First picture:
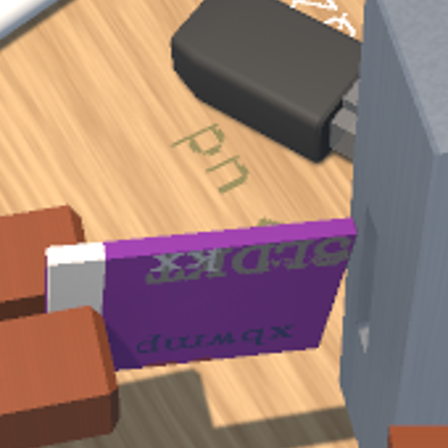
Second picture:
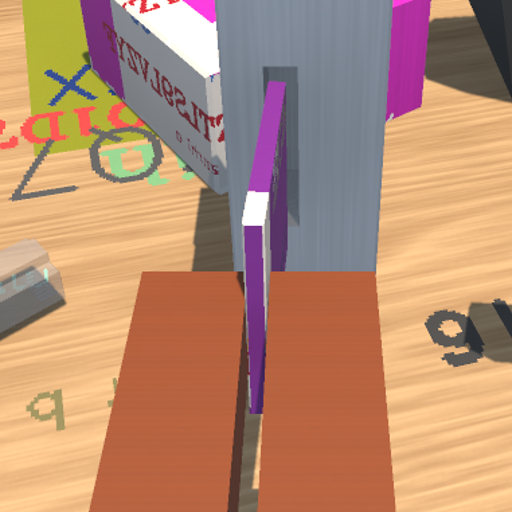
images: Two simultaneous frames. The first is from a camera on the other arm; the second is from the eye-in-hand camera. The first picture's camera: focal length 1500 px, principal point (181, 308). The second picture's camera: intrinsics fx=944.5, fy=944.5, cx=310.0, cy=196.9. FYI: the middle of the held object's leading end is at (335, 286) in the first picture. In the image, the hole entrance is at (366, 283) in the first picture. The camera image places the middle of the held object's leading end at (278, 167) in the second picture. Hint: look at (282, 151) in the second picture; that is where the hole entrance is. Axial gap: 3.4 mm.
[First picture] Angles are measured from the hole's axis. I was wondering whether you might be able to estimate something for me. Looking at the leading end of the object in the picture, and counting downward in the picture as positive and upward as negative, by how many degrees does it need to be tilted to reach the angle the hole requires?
-6°
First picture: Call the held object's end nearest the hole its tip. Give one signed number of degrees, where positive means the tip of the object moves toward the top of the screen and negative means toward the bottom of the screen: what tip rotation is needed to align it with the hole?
6
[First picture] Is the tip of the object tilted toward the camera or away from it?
away
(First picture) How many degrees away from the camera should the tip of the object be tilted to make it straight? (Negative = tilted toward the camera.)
-7°
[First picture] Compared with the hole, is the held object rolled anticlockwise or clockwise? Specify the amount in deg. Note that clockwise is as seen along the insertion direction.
0°
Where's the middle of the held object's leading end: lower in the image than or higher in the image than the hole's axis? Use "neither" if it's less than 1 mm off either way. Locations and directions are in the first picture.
neither
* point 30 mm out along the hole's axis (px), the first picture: (99, 342)
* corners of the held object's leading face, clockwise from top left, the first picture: (353, 217), (358, 233), (319, 348), (315, 332)
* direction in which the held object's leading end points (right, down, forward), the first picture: [0.98, -0.10, 0.17]
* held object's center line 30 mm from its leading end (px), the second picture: (258, 313)
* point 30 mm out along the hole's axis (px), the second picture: (275, 323)
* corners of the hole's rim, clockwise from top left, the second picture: (262, 66), (297, 66), (299, 226), (268, 226)
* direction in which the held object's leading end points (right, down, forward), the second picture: [0.04, -0.52, 0.85]
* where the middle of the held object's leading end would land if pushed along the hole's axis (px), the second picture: (279, 151)
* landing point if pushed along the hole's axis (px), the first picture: (365, 279)
